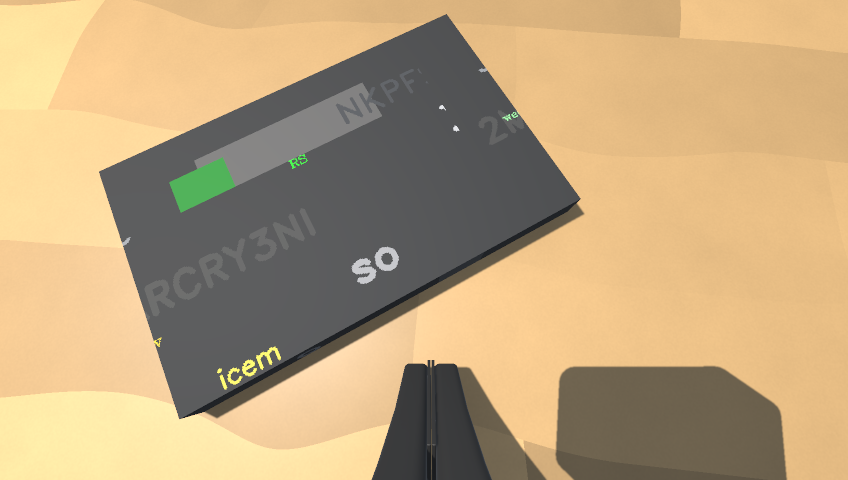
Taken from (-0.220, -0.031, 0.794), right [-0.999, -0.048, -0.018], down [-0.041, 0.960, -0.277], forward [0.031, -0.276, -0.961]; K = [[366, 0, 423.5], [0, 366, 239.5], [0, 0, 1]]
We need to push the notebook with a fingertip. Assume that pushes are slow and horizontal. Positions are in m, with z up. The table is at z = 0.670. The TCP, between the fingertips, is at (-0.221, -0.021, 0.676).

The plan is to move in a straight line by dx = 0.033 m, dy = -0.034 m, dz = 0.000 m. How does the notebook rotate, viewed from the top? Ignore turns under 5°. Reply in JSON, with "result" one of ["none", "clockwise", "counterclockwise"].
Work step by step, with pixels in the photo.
The push goes from (431, 380) to (335, 264).
In the photo, it goes mostly up.
The center of mass is at (338, 191).
The push's line passes left of the center of mass.
Pushing up, left of the center of mass, turns it clockwise.
Answer: {"result": "clockwise"}
